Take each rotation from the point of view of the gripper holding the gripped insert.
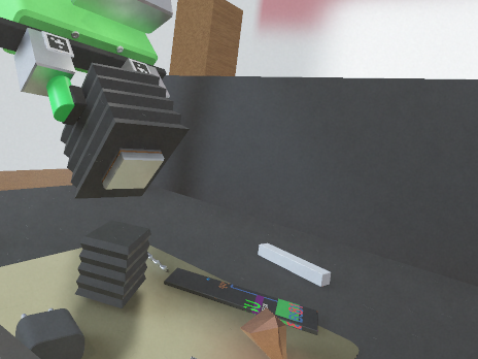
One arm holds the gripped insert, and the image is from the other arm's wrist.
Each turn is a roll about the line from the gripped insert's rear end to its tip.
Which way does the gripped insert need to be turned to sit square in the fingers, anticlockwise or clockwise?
anticlockwise

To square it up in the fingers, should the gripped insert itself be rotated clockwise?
no
